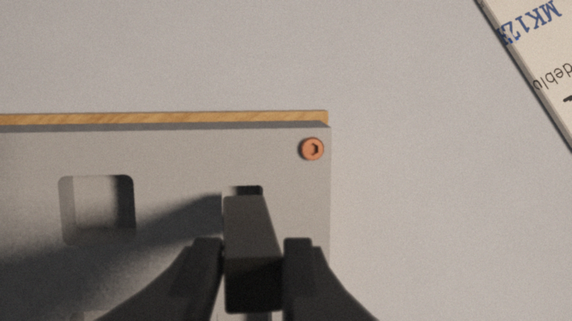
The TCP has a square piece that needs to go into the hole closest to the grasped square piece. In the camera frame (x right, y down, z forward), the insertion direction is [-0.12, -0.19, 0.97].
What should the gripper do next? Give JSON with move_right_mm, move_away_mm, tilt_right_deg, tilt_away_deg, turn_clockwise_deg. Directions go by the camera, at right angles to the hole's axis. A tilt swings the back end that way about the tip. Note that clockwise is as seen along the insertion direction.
{"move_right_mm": 0.0, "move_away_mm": 0.0, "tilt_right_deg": 0, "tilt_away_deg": 0, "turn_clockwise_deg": 0}
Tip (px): [244, 215]
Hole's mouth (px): [242, 205]
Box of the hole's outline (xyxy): [221, 184, 263, 226]
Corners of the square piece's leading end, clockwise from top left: [222, 196], [264, 194], [265, 234], [223, 236]
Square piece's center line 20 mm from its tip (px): [248, 242]
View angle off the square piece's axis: 17.2°
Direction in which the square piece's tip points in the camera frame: [-0.12, -0.19, 0.97]
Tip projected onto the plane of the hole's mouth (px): [242, 205]
